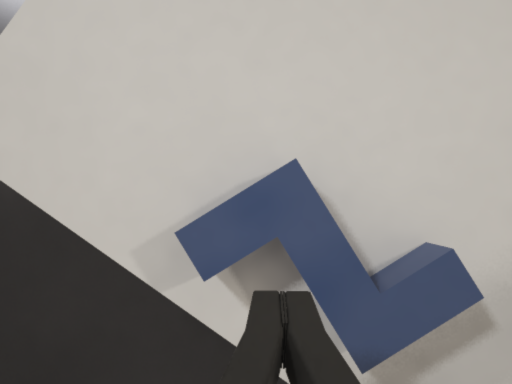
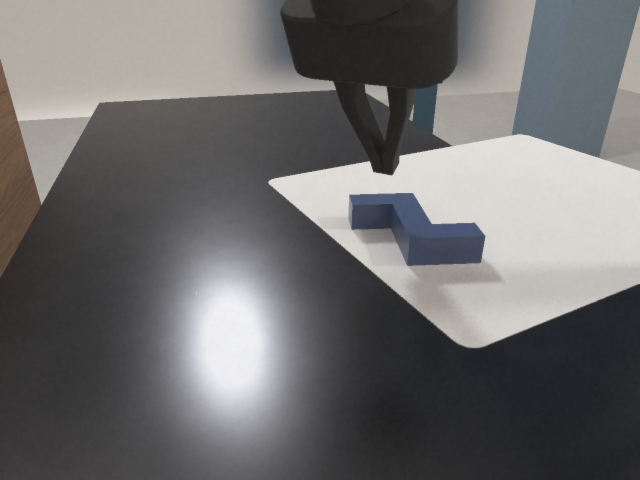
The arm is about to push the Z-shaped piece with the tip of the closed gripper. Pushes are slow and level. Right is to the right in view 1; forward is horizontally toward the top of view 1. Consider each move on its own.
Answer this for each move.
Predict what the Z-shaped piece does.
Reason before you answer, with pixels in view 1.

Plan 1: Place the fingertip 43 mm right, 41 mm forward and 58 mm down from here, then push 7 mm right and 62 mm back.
Center of mass: (323, 260)
Path: (360, 192) to (374, 320)
Looking along the push, its line passes 22 mm left of the center of mass.
Pushing on the left turns it clockwise.
Answer: It slides, and turns clockwise by about 25° (seen from above).

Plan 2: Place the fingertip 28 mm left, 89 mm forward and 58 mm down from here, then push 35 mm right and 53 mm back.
Center of mass: (323, 260)
Path: (216, 96) to (286, 203)
The line of the push goes through the center of mass.
That leaves almost no lever to turn it.
Answer: It slides along with almost no turn.

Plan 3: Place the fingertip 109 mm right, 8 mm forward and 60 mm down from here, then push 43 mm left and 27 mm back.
Center of mass: (323, 260)
Path: (493, 259) to (406, 313)
Looking along the push, its line passes 44 mm left of the center of mass.
Pushing on the left turns it clockwise.
Answer: It slides, and turns clockwise by about 25° (seen from above).

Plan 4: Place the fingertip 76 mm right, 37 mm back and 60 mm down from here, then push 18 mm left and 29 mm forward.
Center of mass: (323, 260)
Path: (427, 351) to (389, 291)
Looking along the push, its line passes 20 mm right of the center of mass.
Pushing on the right turns it counterclockwise.
Answer: It slides, and turns counterclockwise by about 10° (seen from above).

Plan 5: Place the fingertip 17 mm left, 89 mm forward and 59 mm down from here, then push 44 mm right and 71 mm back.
Center of mass: (323, 260)
Path: (239, 97) to (327, 239)
Looking along the push, its line passes 7 mm left of the center of mass.
Pushing on the left turns it clockwise.
Answer: It slides, and turns clockwise by about 15° (seen from above).

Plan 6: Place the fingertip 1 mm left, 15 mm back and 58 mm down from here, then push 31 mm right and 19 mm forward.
Center of mass: (323, 260)
Path: (271, 306) to (334, 267)
Looking along the push, its line passes 6 mm right of the center of mass.
Pushing on the right turns it counterclockwise.
Answer: It slides, and turns counterclockwise by about 15° (seen from above).

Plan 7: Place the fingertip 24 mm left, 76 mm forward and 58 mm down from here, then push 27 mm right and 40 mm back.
Center of mass: (323, 260)
Path: (224, 123) to (279, 203)
Looking along the push, its line passes 1 mm right of the center of mass.
That leaves almost no lever to turn it.
Answer: It slides along with almost no turn.

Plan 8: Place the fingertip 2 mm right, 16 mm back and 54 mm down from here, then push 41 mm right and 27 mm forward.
Center of mass: (323, 260)
Path: (278, 312) to (362, 255)
Looking along the push, its line passes 8 mm right of the center of mass.
Pushing on the right turns it counterclockwise.
Answer: It slides, and turns counterclockwise by about 25° (seen from above).
